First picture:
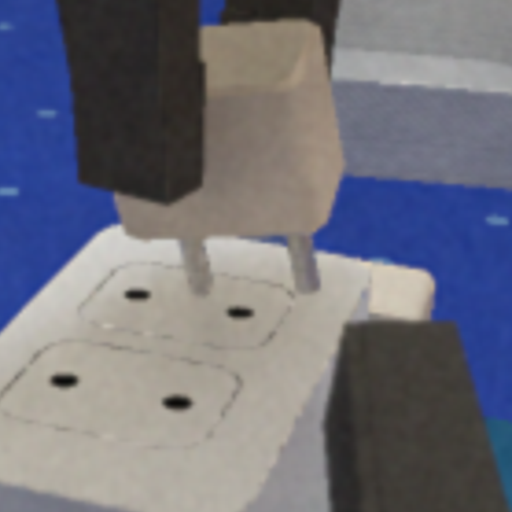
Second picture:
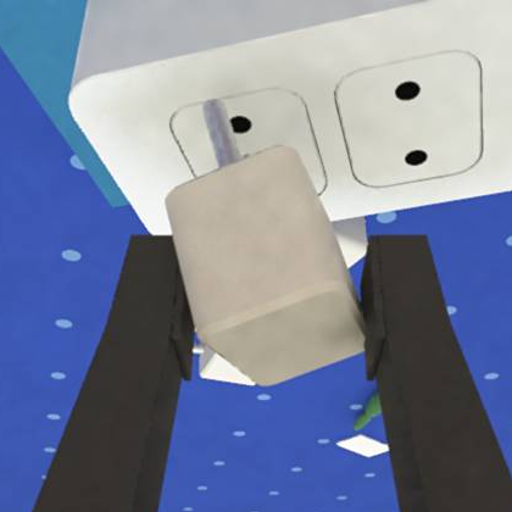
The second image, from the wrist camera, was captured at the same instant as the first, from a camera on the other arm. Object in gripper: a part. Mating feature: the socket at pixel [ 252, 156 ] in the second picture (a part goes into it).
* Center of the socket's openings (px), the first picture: (188, 303)
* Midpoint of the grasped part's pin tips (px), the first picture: (255, 290)
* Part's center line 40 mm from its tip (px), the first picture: (210, 86)
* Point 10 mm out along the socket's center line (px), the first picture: (189, 251)
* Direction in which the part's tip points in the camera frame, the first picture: [0.23, 0.75, 0.62]
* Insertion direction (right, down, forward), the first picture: [-0.01, 0.86, 0.52]
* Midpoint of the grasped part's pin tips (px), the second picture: (229, 133)
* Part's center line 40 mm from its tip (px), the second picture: (286, 314)
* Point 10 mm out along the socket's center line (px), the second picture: (252, 193)
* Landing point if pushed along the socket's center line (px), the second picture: (230, 118)
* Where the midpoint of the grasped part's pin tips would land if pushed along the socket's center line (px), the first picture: (253, 311)
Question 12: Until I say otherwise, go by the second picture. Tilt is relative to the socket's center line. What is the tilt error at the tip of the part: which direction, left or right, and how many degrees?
Left, 15°
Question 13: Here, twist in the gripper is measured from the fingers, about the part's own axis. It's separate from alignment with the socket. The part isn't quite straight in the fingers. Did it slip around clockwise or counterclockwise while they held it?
It slipped around counterclockwise, 16 degrees.
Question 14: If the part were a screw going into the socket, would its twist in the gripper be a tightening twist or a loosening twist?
It would be a loosening twist of 16 degrees.
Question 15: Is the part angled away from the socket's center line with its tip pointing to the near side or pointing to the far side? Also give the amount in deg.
Near side, 6 degrees
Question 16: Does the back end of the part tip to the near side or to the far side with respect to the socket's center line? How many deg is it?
Far side, 6 degrees
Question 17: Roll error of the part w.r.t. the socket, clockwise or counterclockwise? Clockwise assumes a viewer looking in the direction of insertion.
Counterclockwise
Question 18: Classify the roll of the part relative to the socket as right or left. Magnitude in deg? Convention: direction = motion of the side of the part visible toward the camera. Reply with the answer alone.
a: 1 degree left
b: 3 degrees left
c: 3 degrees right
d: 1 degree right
b
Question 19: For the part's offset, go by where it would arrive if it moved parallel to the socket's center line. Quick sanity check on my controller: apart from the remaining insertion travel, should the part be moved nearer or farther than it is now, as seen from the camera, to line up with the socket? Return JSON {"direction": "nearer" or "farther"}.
{"direction": "farther"}
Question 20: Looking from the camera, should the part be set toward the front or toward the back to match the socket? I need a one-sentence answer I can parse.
It should be set toward the back.
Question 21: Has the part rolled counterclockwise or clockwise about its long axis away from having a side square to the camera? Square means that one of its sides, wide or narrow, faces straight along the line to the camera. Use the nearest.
Counterclockwise
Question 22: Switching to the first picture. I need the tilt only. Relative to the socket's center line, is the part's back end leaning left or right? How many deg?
Left, 13 degrees
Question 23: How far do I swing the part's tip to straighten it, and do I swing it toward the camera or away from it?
9°, toward the camera
